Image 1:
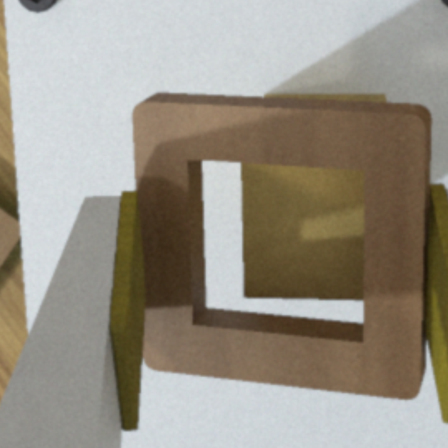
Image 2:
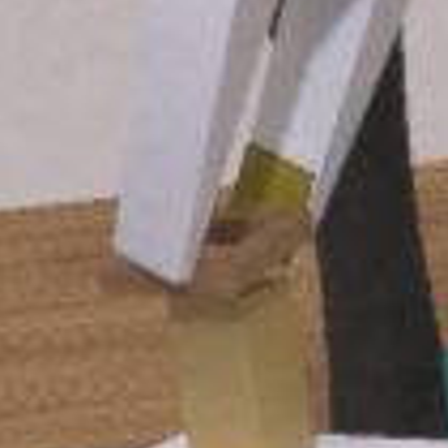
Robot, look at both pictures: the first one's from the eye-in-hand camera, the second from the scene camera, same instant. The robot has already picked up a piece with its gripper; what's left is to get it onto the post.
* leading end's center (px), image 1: (286, 235)
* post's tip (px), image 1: (315, 230)
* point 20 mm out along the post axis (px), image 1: (308, 295)
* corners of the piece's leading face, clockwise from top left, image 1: (148, 90), (432, 103), (426, 380), (158, 350)
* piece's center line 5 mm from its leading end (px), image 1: (275, 250)
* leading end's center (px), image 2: (209, 264)
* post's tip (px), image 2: (227, 287)
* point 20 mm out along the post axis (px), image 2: (212, 187)
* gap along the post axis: 5 mm
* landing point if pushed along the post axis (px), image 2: (213, 291)
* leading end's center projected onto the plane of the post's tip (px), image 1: (289, 220)

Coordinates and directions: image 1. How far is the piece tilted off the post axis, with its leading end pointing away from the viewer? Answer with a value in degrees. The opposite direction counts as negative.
-1.5

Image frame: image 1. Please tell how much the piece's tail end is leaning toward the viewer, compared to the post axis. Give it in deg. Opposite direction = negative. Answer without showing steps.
-1.5

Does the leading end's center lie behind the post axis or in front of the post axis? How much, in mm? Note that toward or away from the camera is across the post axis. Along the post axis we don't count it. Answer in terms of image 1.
in front, 1 mm

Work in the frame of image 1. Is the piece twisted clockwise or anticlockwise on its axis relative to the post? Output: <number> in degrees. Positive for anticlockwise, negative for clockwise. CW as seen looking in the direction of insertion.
0.0

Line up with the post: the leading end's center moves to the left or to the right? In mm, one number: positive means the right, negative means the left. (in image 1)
3

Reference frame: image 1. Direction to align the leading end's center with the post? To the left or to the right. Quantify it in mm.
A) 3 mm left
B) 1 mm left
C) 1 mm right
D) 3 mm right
D

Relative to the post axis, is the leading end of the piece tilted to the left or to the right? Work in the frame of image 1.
right
